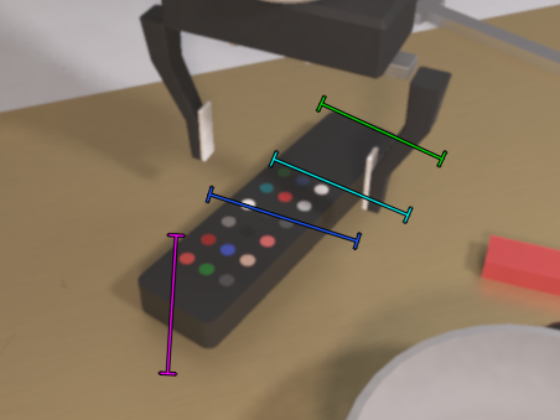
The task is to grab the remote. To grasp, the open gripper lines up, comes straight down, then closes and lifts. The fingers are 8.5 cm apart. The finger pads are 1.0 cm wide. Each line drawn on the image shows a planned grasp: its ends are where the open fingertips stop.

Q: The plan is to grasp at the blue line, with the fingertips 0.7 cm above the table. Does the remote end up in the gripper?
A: Yes
